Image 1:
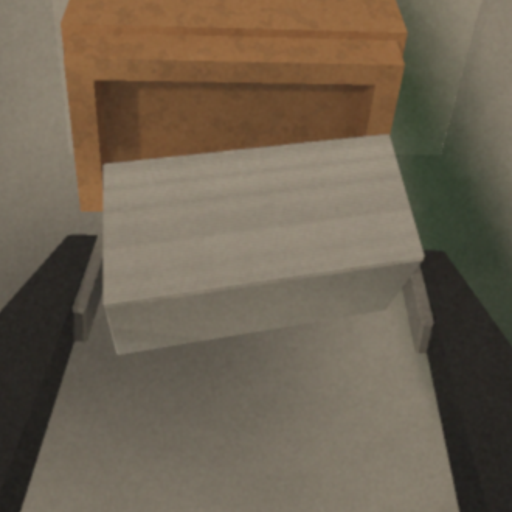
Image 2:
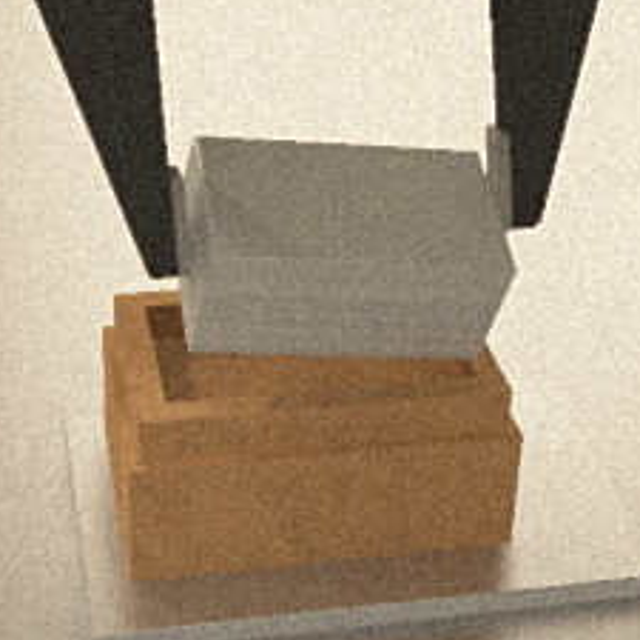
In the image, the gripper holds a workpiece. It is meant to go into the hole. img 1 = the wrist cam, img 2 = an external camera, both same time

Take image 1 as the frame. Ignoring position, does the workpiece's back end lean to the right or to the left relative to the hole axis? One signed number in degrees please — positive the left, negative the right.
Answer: -7
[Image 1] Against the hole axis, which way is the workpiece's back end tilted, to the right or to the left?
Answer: Right
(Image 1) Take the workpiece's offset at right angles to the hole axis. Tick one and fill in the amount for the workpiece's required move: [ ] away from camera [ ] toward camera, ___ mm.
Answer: Toward camera, 1.1 mm
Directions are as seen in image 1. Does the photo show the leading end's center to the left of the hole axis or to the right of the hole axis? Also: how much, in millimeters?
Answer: 2.3 mm right
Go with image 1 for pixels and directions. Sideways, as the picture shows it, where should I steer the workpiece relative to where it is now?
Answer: Further left
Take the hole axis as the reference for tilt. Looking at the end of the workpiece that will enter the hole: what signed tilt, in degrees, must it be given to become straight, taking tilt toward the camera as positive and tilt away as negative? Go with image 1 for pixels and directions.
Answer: -18°
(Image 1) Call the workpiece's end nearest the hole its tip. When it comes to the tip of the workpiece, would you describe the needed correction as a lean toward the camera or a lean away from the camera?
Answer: Away
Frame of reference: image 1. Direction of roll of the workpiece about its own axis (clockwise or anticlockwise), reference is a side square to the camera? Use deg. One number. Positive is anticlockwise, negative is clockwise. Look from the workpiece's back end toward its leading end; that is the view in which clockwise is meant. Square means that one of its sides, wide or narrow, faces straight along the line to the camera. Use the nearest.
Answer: -8
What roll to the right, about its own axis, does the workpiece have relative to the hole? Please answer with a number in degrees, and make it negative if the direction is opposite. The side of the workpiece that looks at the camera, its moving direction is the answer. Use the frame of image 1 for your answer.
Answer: 0
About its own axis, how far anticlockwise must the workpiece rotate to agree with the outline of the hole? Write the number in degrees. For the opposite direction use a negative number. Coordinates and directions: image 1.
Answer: 0
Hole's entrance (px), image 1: (235, 141)
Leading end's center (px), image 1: (246, 181)
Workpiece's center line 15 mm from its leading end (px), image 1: (257, 259)
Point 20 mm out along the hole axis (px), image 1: (235, 220)
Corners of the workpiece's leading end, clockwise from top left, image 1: (105, 163), (386, 134), (357, 196), (116, 226)
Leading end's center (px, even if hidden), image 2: (321, 294)
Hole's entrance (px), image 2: (305, 340)
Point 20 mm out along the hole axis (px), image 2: (309, 242)
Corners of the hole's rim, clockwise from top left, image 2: (144, 306), (428, 284), (476, 376), (166, 403)
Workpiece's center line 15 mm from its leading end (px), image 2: (342, 235)
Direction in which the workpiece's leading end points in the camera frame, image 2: [-0.22, 0.72, 0.66]
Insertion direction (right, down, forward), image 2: [-0.03, 0.90, 0.44]
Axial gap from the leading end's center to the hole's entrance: 9.9 mm
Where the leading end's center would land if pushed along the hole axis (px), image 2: (319, 342)
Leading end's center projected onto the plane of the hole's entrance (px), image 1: (246, 145)
